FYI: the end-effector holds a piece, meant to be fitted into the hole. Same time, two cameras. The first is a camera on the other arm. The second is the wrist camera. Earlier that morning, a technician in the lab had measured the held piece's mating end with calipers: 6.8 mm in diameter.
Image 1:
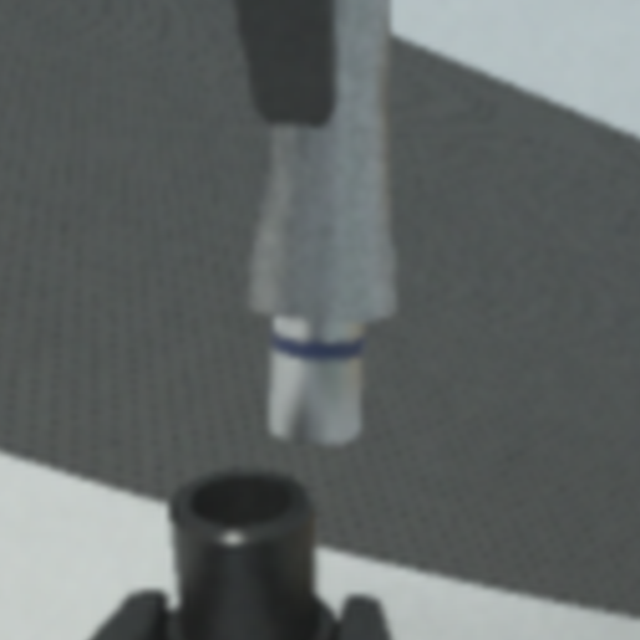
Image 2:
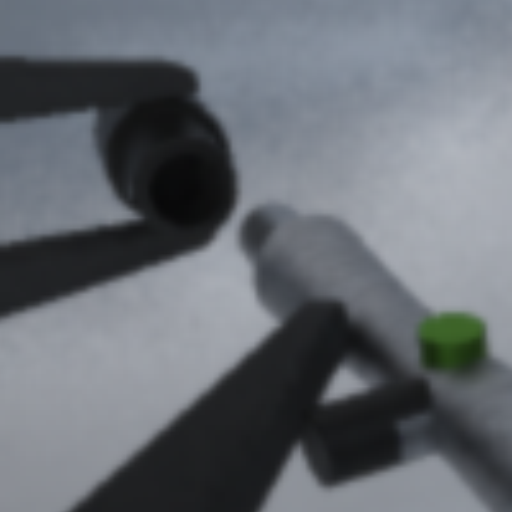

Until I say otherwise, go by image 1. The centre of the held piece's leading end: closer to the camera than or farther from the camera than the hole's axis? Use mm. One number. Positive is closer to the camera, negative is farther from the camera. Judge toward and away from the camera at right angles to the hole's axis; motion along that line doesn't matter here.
-6
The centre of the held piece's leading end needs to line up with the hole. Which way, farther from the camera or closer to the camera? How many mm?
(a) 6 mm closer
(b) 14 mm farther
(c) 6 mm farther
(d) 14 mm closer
a
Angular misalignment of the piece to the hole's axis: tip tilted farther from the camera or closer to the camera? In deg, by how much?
8° closer
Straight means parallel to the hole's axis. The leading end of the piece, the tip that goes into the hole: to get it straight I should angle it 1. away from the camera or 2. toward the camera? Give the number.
1
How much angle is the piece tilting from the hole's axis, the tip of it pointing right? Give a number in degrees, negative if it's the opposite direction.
-5
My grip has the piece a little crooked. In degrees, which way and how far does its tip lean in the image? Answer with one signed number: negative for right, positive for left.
5°
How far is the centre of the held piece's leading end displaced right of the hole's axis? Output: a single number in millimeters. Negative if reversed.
+6
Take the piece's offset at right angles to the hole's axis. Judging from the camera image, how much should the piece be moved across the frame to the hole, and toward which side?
6 mm toward the left
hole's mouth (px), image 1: (240, 500)
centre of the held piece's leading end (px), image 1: (314, 430)
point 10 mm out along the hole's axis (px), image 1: (232, 373)
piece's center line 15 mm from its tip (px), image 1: (324, 233)
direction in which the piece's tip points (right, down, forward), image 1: [-0.06, 1.00, 0.01]
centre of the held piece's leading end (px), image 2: (269, 234)
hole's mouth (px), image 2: (187, 190)
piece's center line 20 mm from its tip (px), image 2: (360, 315)
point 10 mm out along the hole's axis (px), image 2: (206, 222)
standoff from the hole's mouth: 2 mm
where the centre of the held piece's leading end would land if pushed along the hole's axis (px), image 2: (264, 227)
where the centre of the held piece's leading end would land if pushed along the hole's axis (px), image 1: (315, 454)
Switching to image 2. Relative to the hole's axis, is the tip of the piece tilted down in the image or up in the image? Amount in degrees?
4° up
